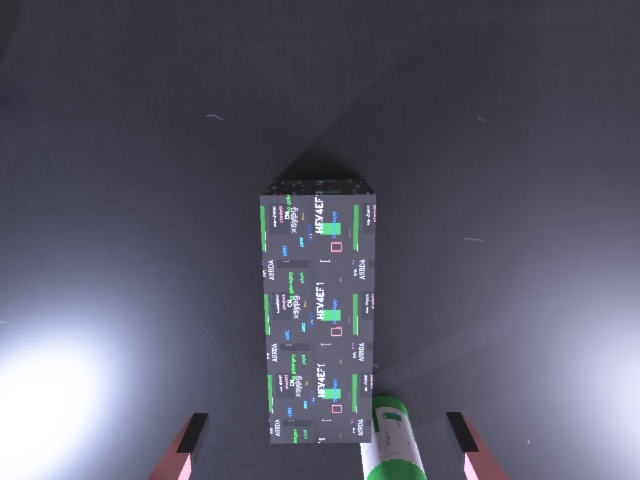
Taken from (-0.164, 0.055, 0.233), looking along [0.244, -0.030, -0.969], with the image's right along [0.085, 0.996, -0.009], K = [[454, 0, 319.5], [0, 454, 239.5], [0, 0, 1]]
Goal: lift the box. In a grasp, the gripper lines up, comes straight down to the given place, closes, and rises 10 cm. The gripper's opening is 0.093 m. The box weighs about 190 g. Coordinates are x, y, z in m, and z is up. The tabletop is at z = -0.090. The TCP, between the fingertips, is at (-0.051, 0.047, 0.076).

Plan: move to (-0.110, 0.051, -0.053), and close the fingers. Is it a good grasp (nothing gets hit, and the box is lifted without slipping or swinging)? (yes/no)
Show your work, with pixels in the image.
Open fingertips: (251, 212) and (396, 211)
Their height above the table: 0.037 m
Way in: clear.
The fingers overlap it by 0.036 m from their tips.
Width at the pads: 0.064 m
Once gripped, the pads press on it head-on.
Weight: about 190 g
Center of mass: (320, 304), 0.064 m horizontally from the middle of where it's gripped
The pads can hold that.
Answer: yes
